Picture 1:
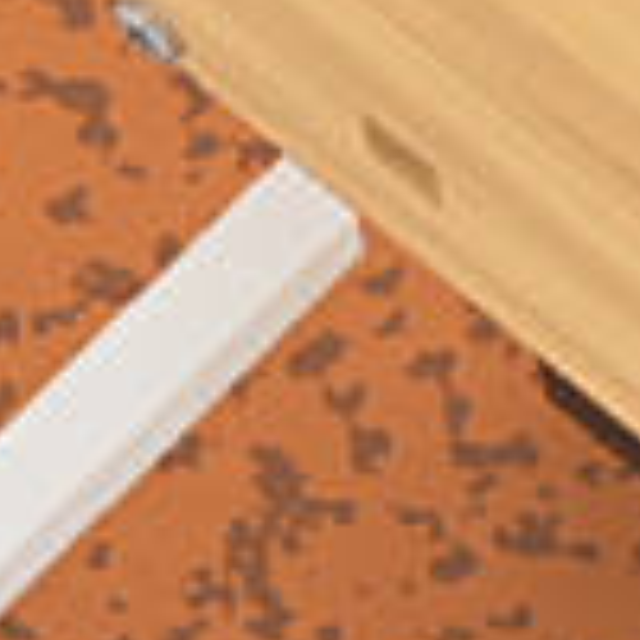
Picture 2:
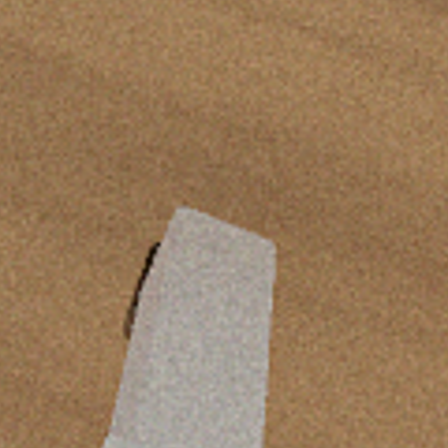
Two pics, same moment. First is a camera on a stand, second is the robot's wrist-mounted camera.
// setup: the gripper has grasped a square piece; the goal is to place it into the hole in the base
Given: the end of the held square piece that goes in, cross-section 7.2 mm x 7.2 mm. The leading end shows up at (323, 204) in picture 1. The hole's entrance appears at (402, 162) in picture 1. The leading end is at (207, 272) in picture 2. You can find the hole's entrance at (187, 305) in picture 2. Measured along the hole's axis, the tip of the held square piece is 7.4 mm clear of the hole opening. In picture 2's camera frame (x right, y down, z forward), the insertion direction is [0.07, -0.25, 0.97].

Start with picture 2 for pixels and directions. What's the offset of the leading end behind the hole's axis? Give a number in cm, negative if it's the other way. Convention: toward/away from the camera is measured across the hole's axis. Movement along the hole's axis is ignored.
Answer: -0.46
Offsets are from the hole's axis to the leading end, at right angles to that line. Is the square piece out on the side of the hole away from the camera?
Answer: No
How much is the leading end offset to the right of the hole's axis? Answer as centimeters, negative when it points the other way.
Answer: 0.10
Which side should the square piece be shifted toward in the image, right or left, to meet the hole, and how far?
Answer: Left, 1.0 mm
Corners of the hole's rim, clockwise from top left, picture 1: (358, 107), (434, 168), (446, 216), (370, 155)
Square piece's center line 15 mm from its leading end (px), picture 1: (172, 352)
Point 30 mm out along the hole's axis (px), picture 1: (103, 456)
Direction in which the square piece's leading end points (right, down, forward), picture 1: [0.64, -0.67, 0.38]
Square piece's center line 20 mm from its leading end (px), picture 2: (195, 358)
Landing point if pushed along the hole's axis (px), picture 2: (211, 244)
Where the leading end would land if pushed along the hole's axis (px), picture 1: (396, 133)
